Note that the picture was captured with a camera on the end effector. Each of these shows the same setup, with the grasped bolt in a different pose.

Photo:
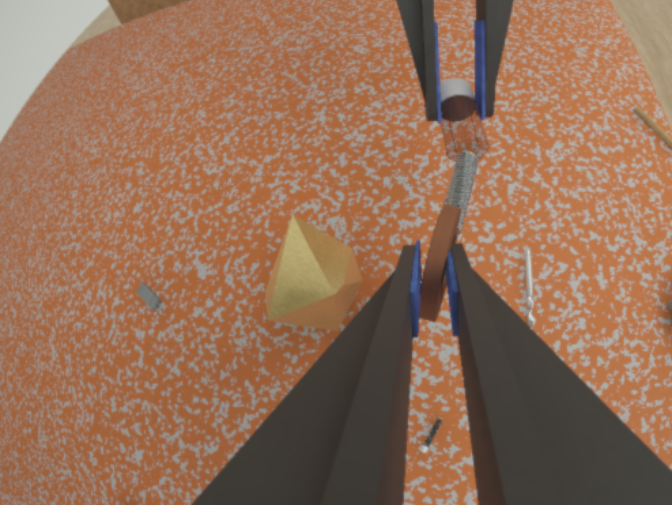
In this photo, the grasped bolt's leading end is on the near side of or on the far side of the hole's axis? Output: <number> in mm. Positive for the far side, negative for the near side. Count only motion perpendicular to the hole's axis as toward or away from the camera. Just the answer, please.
1.2
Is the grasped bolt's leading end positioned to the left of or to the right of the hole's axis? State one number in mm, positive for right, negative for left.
-0.6
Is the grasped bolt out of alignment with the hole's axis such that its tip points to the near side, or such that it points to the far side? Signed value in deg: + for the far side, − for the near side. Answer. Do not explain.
6

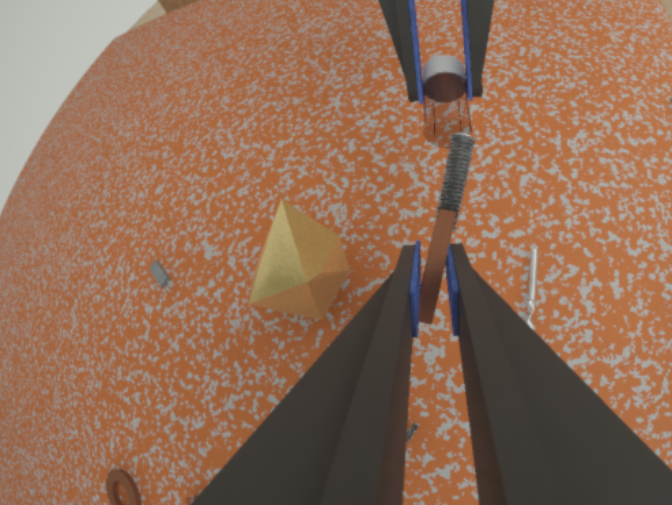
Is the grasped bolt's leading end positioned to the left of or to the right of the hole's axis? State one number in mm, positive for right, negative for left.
4.8
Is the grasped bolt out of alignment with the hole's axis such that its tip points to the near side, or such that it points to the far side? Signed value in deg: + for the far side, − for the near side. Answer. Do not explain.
-23

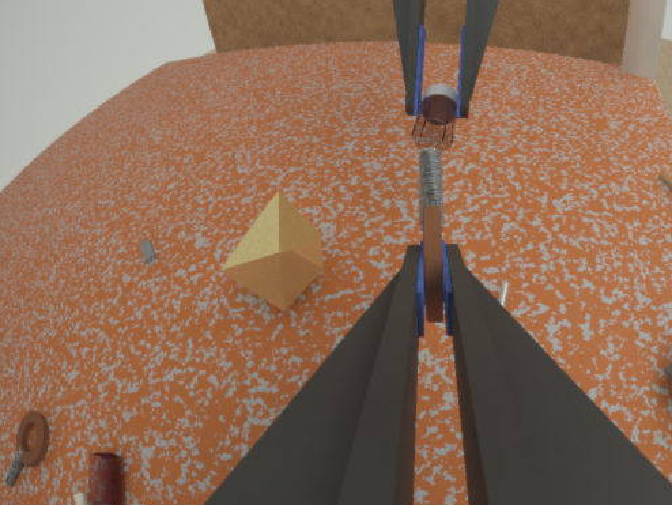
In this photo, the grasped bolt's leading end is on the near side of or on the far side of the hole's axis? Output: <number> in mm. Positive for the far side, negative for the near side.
2.7
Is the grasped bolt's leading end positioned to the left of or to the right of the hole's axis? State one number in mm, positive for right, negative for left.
0.6
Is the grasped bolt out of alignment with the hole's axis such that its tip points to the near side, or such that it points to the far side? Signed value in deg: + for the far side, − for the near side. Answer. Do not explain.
-16

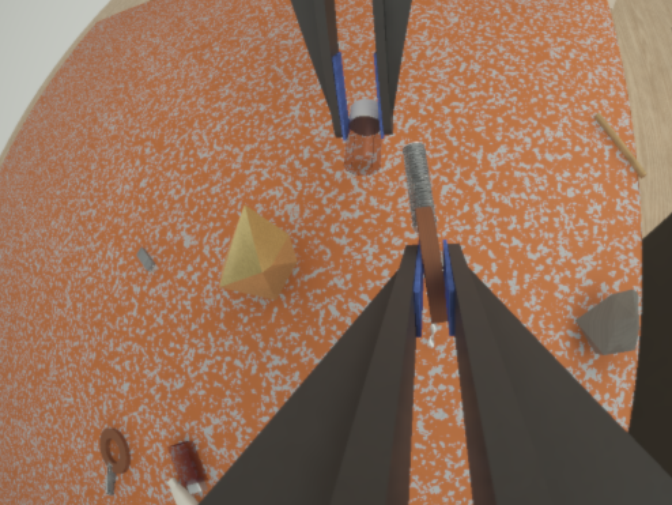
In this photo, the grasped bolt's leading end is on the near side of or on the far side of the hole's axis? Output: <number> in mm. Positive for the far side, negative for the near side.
-28.2
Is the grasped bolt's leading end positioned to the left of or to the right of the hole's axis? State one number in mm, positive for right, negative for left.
19.1
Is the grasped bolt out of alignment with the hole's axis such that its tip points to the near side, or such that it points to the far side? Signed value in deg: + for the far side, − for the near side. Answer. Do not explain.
-3

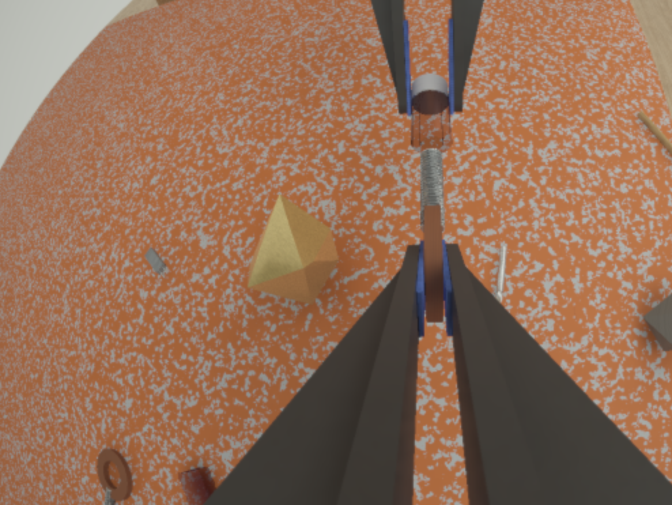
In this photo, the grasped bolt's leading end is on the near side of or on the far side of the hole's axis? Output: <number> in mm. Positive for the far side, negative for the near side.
-2.5
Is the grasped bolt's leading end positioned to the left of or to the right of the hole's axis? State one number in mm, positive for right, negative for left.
-0.3
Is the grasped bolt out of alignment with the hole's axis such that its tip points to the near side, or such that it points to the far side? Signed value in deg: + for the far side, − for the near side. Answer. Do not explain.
1

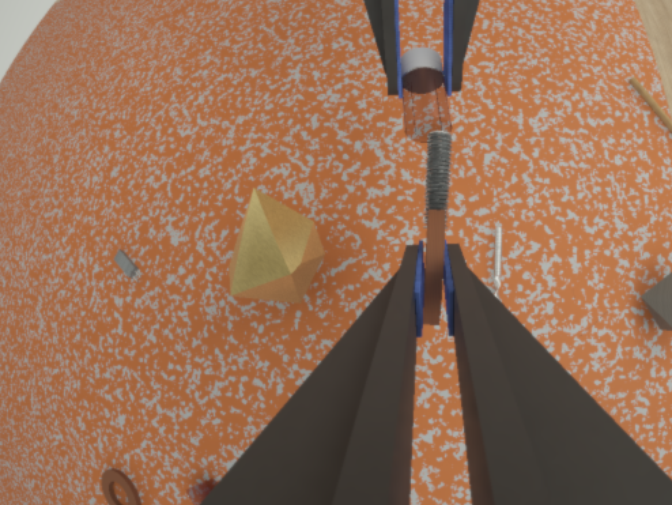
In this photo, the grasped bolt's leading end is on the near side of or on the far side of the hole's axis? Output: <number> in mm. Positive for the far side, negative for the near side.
-3.3
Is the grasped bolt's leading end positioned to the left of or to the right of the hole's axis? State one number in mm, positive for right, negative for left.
3.5
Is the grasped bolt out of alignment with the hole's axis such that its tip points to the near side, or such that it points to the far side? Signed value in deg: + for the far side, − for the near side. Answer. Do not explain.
-15

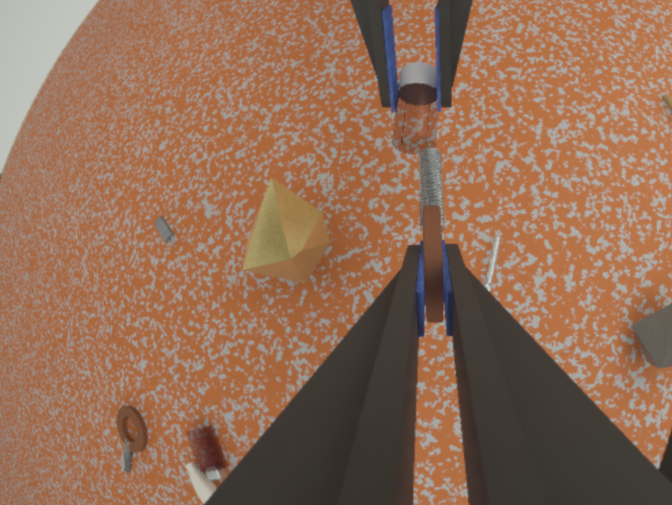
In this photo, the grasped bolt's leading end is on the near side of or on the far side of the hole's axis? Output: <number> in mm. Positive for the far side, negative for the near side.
3.3
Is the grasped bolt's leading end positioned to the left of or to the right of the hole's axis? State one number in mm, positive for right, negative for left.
5.8
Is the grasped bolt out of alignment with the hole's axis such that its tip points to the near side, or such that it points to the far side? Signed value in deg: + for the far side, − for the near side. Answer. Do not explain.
11

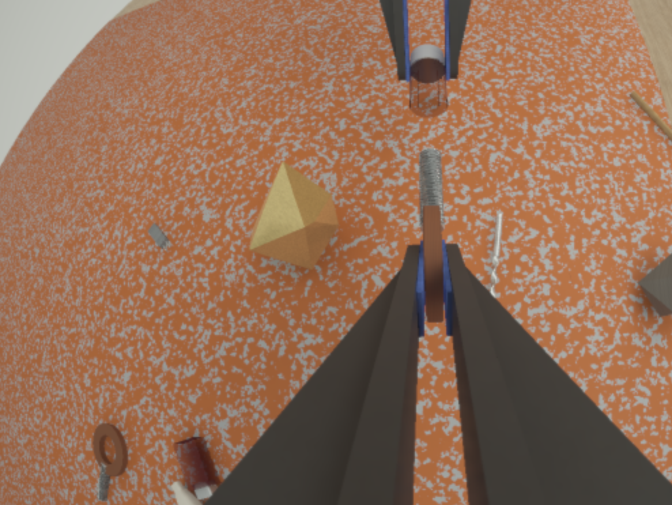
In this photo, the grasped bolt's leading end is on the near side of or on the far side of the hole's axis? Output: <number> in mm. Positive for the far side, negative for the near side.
0.0
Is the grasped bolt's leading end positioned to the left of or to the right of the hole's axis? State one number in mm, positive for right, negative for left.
0.0
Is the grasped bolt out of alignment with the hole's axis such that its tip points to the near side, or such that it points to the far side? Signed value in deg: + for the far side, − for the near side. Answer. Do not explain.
0
